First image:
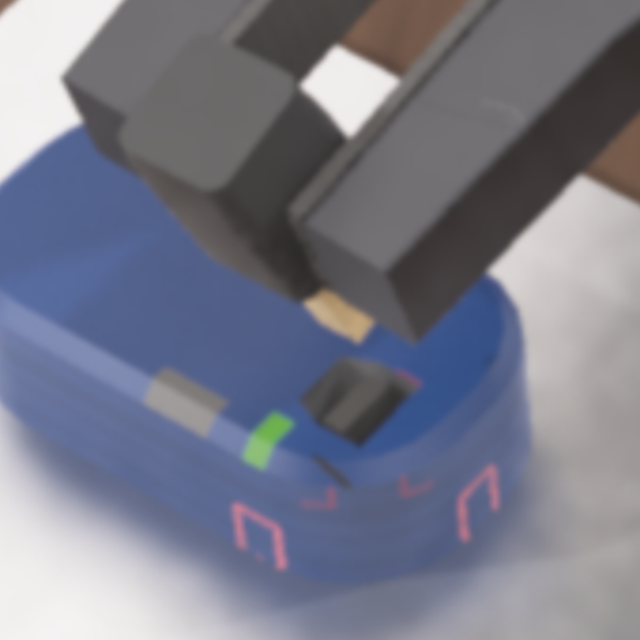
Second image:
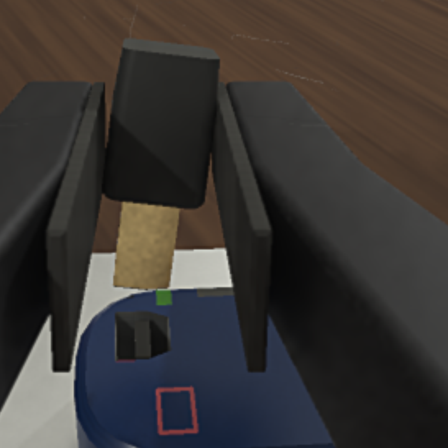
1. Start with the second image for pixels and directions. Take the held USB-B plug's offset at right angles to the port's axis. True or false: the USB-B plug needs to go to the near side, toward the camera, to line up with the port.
False
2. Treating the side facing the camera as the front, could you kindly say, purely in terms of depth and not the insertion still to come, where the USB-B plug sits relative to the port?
In front of it
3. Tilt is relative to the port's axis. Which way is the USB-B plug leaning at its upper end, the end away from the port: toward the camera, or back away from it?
Back away from it
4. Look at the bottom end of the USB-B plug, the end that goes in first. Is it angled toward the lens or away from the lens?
toward
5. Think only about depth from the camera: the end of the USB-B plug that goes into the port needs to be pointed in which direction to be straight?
Away from the camera
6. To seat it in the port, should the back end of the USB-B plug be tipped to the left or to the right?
left
